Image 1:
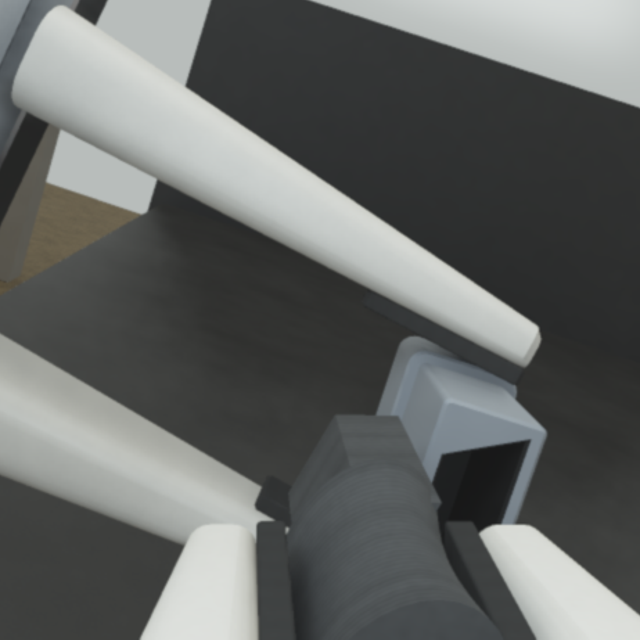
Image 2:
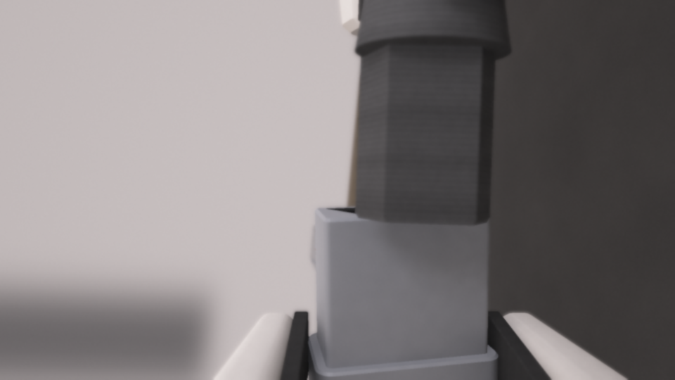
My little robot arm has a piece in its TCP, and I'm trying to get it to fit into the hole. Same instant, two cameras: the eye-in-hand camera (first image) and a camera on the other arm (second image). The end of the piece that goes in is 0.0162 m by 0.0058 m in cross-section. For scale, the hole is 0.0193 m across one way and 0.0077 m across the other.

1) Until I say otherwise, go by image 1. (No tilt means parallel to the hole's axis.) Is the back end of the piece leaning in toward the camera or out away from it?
away
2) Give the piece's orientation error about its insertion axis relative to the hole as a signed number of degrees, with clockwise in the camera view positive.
12°
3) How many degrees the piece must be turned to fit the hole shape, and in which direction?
12° counterclockwise
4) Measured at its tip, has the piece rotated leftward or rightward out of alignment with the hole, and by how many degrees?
Leftward, 2°
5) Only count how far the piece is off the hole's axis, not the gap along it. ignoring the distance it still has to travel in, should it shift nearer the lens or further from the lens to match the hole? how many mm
further from the lens, 9.6 mm
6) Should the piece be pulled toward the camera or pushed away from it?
pushed
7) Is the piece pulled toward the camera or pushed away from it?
pulled
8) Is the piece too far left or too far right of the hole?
left
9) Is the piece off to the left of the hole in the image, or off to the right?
It's off to the left.
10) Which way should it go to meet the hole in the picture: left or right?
Right
